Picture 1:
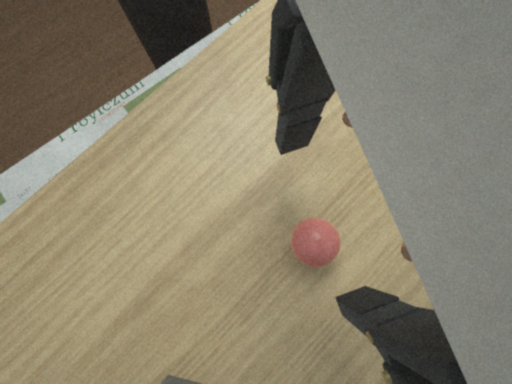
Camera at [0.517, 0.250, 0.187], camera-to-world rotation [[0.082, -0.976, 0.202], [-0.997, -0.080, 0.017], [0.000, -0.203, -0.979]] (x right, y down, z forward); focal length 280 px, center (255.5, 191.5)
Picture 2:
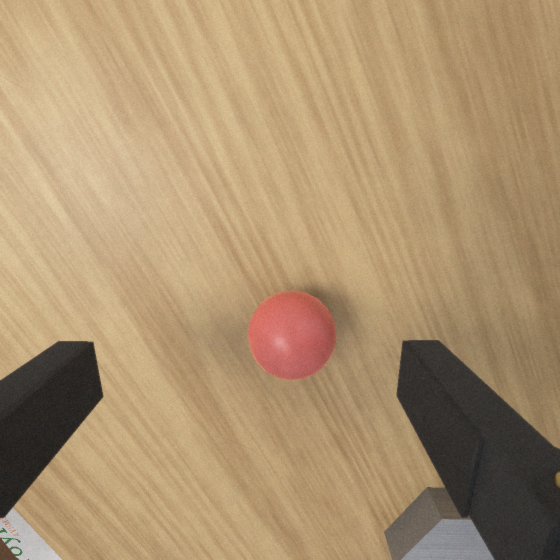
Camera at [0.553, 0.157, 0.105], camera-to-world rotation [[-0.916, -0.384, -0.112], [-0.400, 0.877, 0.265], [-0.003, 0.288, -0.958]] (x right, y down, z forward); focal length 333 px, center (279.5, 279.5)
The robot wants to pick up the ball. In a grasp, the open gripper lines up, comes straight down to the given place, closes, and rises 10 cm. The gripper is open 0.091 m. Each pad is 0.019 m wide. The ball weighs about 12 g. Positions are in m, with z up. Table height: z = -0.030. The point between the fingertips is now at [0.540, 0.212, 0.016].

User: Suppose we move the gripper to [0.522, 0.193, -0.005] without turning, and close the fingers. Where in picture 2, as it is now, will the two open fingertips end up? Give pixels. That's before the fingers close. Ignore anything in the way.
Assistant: [191, 312] and [448, 311]

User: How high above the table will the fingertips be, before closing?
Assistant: 0.025 m

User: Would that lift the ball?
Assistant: No
